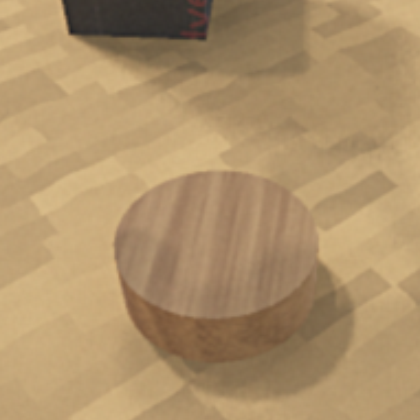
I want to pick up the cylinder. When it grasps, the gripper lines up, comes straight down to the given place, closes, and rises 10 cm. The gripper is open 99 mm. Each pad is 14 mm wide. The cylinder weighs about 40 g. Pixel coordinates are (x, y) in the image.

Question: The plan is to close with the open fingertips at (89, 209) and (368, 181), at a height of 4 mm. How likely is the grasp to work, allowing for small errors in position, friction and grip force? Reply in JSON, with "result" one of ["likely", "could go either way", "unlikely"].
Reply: {"result": "unlikely"}
